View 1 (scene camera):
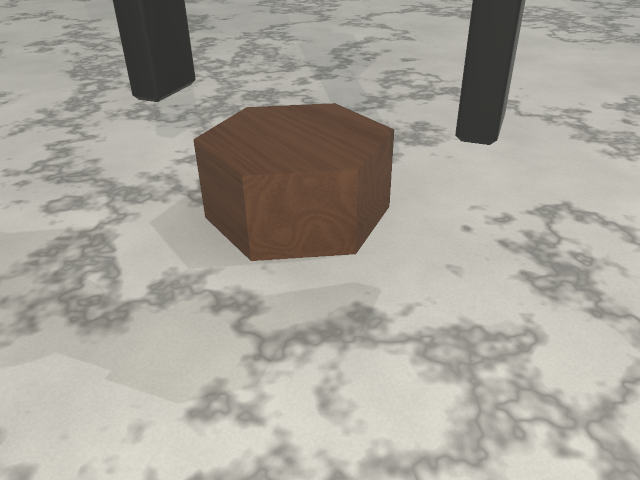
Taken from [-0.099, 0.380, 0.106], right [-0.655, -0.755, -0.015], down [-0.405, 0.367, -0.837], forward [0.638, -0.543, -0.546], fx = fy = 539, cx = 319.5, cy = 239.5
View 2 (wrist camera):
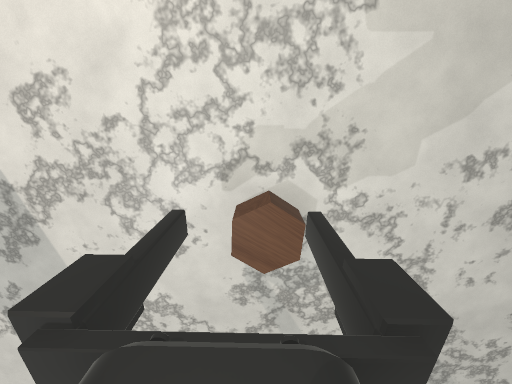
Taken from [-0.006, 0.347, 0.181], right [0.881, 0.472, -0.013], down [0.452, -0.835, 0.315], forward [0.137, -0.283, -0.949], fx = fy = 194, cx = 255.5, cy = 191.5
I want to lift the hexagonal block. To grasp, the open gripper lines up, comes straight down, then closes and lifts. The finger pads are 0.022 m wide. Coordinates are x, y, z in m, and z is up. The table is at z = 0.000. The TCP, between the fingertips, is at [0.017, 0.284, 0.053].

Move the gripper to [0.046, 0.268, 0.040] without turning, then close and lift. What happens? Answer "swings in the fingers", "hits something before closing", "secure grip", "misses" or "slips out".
misses

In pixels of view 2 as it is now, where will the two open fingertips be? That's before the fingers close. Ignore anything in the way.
[216, 244] and [320, 246]
